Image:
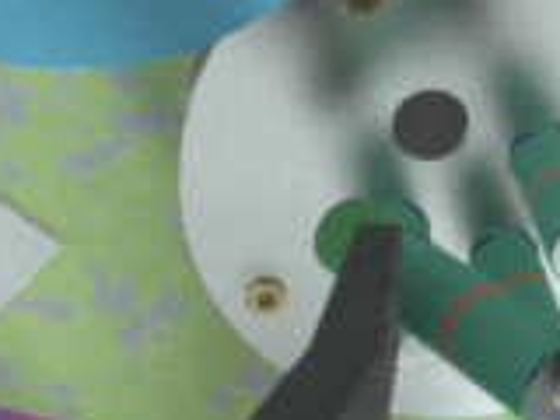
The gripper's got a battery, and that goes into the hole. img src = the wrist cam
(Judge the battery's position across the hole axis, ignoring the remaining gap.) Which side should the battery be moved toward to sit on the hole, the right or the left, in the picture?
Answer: right
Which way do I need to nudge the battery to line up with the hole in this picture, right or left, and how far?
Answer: Right, 13.8 mm
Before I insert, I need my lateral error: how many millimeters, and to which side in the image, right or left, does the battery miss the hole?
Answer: 13.8 mm, left
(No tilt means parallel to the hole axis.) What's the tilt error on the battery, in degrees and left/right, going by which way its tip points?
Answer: 26.8° left
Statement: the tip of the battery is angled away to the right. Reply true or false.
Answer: false
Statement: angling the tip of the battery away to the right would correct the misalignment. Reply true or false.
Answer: true
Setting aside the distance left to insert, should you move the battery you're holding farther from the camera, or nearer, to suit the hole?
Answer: Nearer
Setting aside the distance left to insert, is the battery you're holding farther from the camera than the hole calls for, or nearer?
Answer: Farther
